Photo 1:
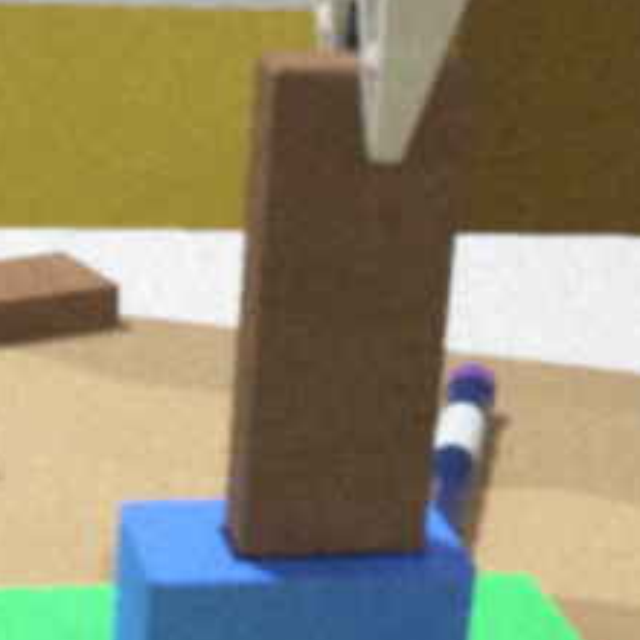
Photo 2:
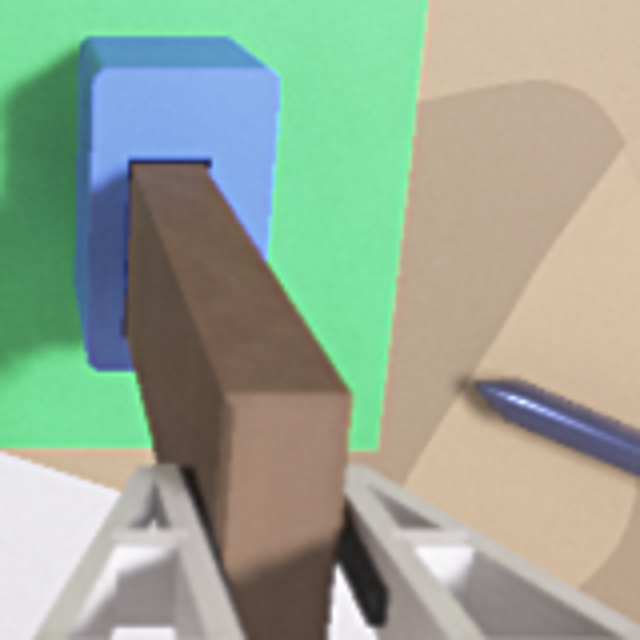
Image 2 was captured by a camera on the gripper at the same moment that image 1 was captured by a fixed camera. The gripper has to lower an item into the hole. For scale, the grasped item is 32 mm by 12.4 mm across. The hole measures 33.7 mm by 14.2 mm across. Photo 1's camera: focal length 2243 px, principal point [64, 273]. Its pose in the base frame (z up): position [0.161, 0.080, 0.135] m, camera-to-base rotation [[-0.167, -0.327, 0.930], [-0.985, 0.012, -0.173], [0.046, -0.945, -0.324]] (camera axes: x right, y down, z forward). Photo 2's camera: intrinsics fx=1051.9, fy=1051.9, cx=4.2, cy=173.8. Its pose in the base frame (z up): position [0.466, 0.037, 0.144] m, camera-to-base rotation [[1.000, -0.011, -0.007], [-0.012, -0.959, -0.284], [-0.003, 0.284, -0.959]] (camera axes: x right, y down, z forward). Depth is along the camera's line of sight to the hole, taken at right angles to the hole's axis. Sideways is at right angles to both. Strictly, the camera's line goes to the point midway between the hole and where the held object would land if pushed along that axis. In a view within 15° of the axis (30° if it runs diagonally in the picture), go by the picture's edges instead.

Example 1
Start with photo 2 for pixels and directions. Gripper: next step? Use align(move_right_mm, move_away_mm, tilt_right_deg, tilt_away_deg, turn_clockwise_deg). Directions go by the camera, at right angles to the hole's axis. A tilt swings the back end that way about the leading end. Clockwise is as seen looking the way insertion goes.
align(0.4, 0.2, 0, 1, 0)
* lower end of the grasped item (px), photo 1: [323, 541]
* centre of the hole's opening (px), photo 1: [322, 541]
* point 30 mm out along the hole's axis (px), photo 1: [337, 376]
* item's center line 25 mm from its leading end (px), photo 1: [334, 404]
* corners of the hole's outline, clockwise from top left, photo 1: [216, 525], [405, 520], [430, 557], [234, 562]
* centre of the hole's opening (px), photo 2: [165, 249]
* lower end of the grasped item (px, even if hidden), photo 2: [163, 250]
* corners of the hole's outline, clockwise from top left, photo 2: [128, 157], [211, 157], [201, 337], [122, 337]
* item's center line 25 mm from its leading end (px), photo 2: [185, 307]
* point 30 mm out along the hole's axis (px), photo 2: [194, 321]
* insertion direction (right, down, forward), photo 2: [0.00, -0.28, 0.96]
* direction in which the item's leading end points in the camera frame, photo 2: [0.01, -0.28, 0.96]
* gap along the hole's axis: 0.3 mm
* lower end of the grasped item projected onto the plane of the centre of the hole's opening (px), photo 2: [163, 250]
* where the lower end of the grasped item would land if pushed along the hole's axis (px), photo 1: [323, 542]
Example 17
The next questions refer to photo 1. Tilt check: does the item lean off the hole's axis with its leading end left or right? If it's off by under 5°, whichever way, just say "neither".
neither
